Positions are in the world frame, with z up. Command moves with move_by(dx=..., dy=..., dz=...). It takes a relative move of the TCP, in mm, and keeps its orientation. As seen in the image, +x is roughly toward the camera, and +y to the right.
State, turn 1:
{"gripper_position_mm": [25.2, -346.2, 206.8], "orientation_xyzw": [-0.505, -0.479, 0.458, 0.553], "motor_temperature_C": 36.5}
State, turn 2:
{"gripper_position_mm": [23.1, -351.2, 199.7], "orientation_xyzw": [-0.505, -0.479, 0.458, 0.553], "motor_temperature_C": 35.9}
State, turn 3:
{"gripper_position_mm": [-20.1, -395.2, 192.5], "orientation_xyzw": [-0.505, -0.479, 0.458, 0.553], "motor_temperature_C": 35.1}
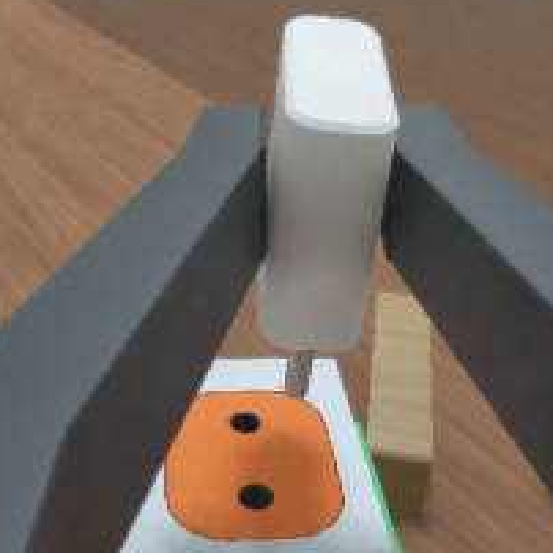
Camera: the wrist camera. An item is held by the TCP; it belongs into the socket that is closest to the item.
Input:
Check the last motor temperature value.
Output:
35.1 C

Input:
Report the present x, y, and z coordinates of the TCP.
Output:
[-20.1, -395.2, 192.5]
